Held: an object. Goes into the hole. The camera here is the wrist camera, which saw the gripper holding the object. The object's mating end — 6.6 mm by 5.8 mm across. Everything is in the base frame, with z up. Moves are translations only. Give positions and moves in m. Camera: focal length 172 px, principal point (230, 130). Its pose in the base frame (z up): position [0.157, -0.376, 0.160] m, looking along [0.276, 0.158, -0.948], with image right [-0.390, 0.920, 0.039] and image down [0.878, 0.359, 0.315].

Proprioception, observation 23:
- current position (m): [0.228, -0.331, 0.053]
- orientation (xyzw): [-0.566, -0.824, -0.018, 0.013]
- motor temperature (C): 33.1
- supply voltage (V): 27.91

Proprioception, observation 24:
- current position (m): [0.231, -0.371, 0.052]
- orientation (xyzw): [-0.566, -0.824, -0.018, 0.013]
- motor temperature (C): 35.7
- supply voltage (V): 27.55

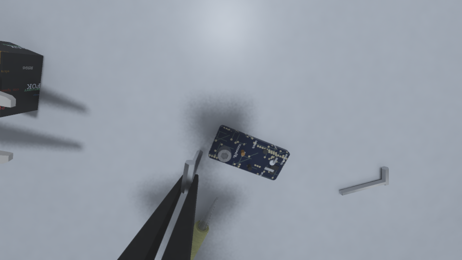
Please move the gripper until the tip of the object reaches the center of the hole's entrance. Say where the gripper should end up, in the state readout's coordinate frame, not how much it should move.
[0.226, -0.349, 0.052]
